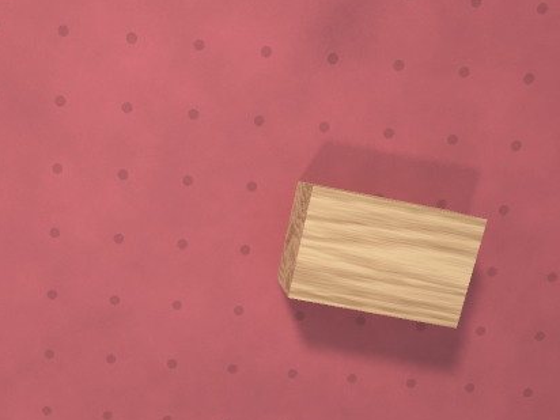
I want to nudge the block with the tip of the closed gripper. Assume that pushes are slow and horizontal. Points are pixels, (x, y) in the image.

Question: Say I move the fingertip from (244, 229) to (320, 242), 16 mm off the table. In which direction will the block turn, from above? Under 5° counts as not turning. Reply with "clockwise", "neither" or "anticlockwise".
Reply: neither
